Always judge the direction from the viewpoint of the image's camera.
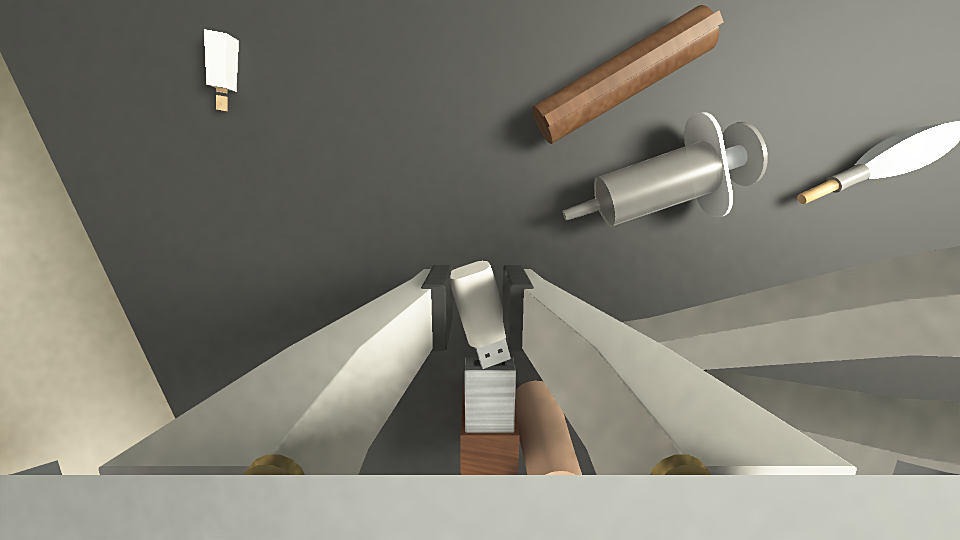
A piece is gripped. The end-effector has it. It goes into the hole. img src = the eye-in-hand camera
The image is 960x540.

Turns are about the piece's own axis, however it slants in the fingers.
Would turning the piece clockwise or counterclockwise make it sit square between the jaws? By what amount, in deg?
clockwise, 14 degrees
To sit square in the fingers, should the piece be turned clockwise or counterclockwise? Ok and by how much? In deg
clockwise, 14 degrees
